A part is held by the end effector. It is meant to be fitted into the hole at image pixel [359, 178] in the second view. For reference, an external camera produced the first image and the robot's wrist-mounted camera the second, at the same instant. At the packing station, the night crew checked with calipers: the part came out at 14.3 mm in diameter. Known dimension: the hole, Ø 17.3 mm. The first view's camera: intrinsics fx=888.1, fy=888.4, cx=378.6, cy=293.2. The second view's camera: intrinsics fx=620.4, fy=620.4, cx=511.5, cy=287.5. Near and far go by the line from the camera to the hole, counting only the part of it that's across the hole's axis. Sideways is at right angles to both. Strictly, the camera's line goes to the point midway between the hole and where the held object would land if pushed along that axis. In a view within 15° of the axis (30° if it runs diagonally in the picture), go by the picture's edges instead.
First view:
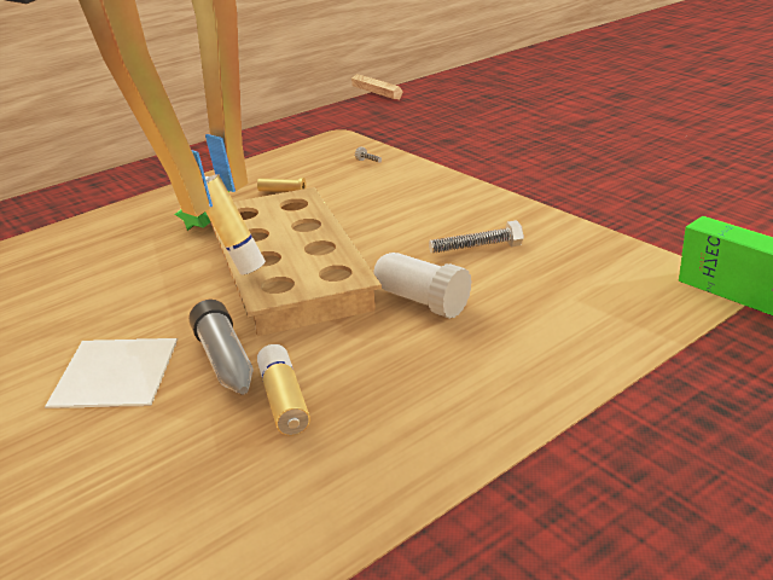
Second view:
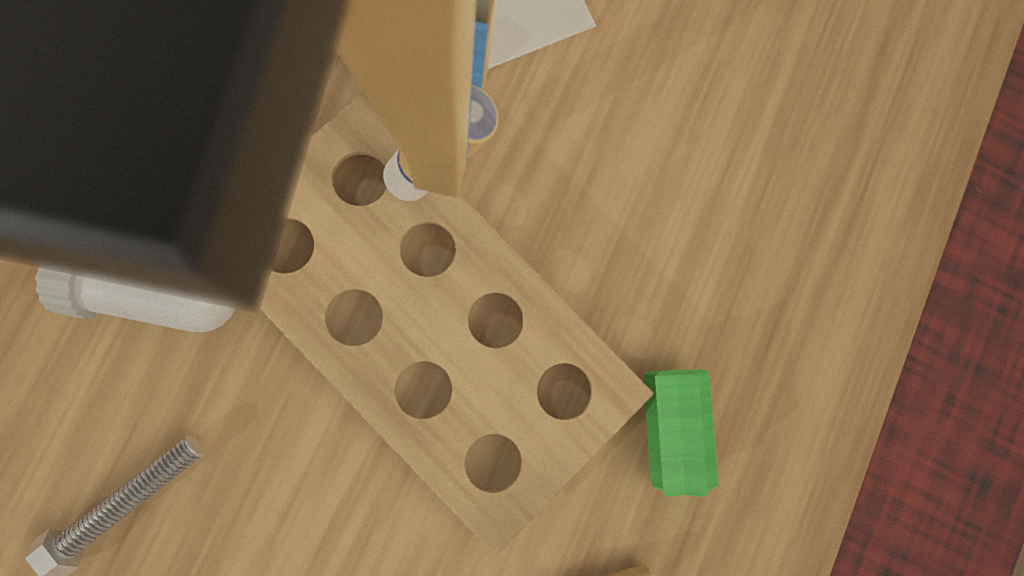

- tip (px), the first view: [252, 267]
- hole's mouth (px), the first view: [277, 284]
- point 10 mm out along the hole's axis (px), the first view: [275, 267]
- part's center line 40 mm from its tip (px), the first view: [215, 198]
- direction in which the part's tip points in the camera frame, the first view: [0.41, 0.84, 0.36]
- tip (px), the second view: [406, 178]
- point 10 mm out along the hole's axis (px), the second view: [354, 169]
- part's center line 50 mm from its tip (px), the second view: [471, 112]
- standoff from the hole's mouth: 6.3 mm
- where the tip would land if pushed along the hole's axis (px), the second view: [408, 184]
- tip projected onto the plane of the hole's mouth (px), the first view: [254, 278]

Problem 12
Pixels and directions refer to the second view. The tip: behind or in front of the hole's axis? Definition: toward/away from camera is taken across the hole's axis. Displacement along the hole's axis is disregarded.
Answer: in front

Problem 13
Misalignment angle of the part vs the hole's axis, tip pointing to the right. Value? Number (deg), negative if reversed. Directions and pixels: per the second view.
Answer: -21

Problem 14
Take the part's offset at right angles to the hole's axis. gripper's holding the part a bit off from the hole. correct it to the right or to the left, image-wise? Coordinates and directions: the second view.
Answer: to the left

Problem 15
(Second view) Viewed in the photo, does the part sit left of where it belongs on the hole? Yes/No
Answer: No

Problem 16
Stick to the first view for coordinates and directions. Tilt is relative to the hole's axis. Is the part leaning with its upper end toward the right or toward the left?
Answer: Its upper end is leaning toward the left.

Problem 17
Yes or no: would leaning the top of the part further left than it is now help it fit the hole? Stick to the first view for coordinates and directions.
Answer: no
